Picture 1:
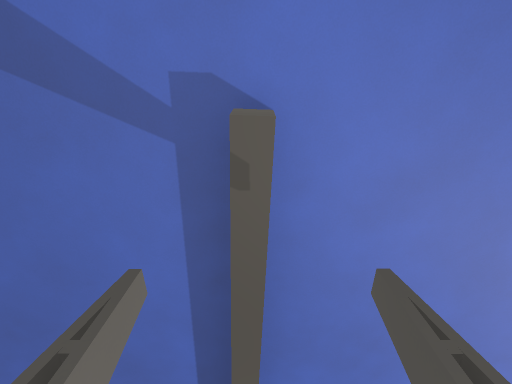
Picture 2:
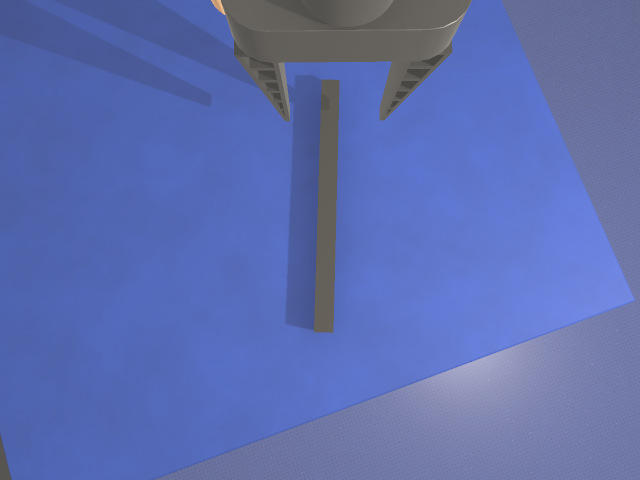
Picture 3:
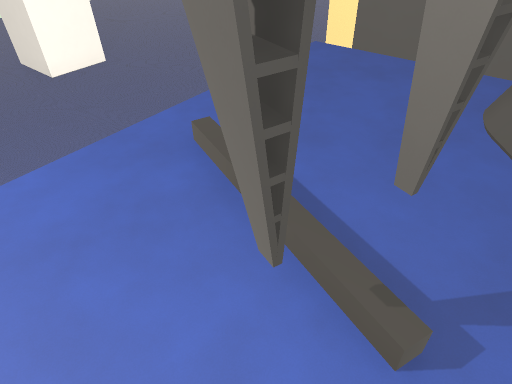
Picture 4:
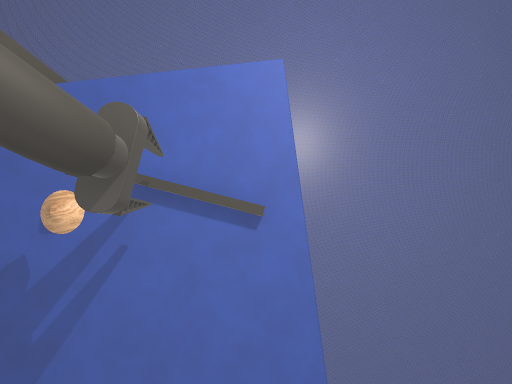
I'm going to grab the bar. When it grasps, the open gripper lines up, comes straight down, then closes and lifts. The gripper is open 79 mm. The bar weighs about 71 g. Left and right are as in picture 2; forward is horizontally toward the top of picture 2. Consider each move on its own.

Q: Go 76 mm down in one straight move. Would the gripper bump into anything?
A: Yes.

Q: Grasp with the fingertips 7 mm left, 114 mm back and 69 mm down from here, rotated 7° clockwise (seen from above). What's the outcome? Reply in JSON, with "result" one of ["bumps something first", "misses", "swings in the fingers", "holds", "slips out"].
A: {"result": "bumps something first"}

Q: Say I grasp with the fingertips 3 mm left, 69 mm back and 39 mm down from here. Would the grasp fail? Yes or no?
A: No

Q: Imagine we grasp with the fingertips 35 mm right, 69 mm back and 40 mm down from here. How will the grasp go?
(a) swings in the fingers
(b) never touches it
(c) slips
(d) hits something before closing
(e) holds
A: d

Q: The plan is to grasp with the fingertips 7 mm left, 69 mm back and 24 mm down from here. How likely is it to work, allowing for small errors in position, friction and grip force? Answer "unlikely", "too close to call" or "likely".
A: unlikely

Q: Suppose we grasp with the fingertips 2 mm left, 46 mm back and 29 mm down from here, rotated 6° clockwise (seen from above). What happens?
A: The fingers miss it, and close on air.

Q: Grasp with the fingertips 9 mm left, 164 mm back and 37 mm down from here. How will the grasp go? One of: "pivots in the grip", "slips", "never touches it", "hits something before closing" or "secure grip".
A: secure grip

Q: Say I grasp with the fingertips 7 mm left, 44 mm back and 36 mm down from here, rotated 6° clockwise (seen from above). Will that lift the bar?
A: Yes

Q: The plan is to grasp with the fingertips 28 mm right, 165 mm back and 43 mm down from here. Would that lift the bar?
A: No

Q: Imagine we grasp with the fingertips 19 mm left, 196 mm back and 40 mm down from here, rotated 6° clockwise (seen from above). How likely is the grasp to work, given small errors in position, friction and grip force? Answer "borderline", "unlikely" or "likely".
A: borderline
